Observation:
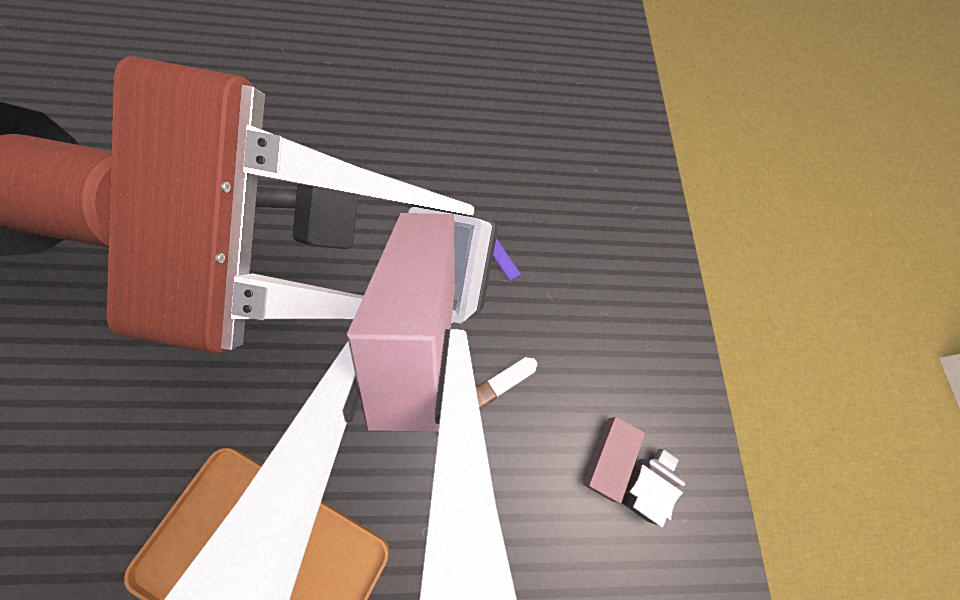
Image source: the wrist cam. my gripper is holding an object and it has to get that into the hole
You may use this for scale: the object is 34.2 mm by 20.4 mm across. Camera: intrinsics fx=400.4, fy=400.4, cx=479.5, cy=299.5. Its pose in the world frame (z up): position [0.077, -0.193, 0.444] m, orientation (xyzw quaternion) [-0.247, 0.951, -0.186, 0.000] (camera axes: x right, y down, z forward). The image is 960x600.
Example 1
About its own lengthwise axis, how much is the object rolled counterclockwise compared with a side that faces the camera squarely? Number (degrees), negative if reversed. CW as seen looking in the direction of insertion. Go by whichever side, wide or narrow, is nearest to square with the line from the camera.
14

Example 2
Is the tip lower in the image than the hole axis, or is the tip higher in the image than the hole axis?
Higher

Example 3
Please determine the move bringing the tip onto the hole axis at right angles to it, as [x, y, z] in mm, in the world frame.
[-2.0, 5.0, -3.2]

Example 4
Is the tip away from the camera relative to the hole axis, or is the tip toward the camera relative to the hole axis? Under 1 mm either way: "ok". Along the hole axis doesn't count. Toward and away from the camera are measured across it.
Toward

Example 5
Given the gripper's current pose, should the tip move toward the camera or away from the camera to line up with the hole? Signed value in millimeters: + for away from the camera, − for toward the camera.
2

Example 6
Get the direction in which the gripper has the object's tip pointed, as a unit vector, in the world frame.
[0.34, -0.75, -0.57]

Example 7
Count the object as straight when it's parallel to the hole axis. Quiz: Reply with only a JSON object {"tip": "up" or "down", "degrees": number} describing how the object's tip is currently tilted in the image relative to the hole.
{"tip": "up", "degrees": 27}

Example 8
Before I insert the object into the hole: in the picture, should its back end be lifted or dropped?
Lifted

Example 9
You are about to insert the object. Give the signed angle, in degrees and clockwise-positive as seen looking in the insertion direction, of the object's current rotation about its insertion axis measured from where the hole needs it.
-7°

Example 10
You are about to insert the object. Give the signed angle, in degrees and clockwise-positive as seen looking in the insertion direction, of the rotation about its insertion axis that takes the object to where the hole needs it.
+7°

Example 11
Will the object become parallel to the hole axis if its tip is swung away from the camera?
No

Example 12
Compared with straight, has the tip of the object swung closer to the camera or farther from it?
farther
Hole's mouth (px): (436, 265)
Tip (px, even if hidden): (429, 252)
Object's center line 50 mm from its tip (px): (411, 326)
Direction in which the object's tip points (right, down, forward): [0.00, -0.56, 0.83]
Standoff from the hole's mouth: 13 mm
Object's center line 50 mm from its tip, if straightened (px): (378, 254)
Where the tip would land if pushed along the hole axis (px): (438, 251)
